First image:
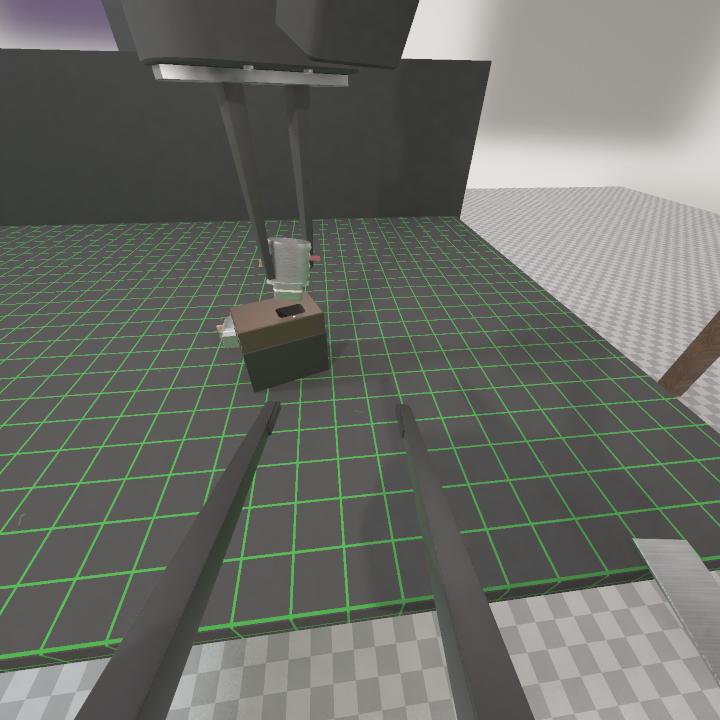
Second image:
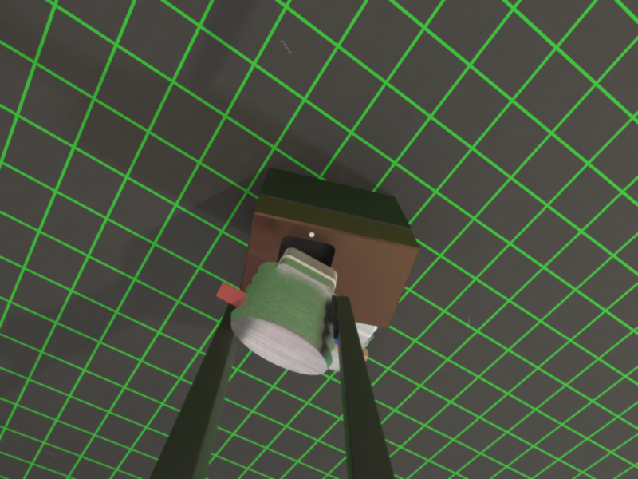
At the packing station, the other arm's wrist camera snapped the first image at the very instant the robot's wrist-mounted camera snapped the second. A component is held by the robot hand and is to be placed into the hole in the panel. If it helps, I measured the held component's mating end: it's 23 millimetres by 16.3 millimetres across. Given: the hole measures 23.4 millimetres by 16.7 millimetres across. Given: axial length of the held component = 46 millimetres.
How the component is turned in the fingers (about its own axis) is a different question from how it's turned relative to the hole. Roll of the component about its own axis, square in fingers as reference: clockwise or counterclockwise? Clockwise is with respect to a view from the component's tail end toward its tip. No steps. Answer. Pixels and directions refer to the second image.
Clockwise
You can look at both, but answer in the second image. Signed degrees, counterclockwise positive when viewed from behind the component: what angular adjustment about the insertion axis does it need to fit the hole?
+14
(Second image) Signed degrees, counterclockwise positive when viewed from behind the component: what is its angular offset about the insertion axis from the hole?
-14
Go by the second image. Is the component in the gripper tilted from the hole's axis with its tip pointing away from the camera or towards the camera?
Away
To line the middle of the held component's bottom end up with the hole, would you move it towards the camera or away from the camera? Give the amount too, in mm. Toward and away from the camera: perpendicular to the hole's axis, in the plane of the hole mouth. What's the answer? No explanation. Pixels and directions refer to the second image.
0 mm
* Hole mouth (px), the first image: (290, 310)
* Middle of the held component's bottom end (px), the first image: (288, 296)
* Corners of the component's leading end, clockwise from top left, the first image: (274, 292), (300, 293), (301, 301), (274, 300)
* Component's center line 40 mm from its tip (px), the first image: (288, 248)
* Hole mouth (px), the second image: (305, 257)
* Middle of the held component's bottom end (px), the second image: (305, 273)
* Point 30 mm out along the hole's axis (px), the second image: (304, 296)
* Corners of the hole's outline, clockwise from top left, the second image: (283, 234), (336, 246), (327, 278), (275, 268)
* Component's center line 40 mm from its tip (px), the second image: (283, 334)
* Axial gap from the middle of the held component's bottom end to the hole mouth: 14 mm
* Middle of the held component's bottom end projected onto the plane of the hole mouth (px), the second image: (306, 257)
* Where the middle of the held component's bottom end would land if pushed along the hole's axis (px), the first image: (290, 310)
